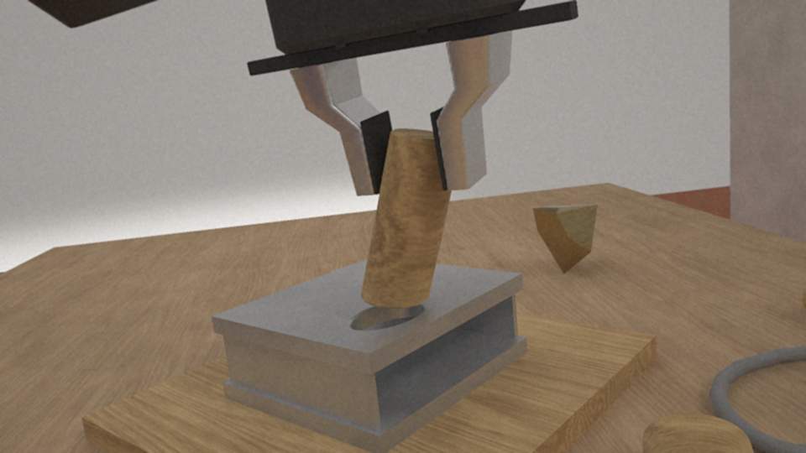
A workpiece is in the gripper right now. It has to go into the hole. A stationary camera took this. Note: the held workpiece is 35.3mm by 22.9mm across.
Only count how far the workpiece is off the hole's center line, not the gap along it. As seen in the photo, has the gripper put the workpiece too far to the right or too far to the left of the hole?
It has put it too far to the right.
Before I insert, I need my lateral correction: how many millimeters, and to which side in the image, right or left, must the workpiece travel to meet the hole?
3.9 mm, left
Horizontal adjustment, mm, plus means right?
-3.9 mm
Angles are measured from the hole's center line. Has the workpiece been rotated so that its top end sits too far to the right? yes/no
yes
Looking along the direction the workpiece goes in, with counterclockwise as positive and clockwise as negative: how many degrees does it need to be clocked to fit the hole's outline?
4°
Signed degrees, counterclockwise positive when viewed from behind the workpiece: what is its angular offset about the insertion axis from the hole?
-4
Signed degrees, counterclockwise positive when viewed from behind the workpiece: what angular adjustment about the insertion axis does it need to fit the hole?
+4
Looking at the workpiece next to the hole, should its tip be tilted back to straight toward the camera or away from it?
Its tip should be tilted back toward the camera.
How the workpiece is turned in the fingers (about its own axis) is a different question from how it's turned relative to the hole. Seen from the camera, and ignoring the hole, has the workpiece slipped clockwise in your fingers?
Yes
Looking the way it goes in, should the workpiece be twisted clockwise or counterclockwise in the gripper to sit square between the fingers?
It should be twisted counterclockwise in the gripper.
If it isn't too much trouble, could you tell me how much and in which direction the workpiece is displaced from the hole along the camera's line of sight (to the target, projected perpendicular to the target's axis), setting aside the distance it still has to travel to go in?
4.3 mm away from the camera
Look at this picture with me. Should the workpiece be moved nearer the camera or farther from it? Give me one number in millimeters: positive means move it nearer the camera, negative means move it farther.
+4.3 mm
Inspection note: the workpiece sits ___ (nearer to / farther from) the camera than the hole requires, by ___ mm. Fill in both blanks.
Farther from, 4.3 mm
